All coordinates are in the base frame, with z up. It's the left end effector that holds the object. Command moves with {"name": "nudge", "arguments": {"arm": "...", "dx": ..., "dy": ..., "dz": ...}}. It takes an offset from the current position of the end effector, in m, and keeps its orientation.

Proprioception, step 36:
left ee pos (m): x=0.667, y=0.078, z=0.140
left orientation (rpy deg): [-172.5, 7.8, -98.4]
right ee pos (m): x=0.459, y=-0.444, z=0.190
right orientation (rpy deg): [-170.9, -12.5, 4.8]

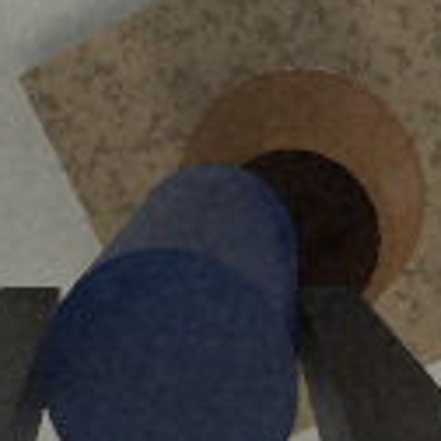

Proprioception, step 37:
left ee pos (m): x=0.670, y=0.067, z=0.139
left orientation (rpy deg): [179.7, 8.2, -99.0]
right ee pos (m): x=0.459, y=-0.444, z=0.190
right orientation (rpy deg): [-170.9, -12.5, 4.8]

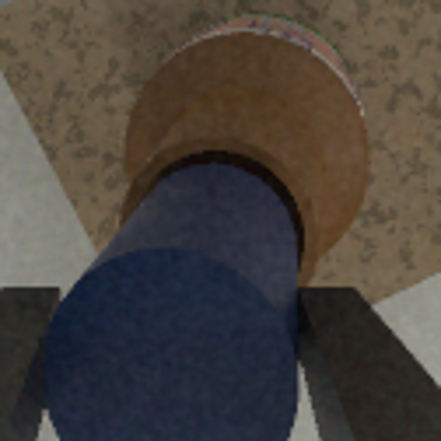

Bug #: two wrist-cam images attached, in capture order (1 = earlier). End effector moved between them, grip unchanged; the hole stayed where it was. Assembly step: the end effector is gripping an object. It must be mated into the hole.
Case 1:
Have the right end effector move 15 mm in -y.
{"name": "nudge", "arguments": {"arm": "right", "dx": 0.000, "dy": -0.015, "dz": 0.000}}
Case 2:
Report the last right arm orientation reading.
[-170.9, -12.5, 4.8]
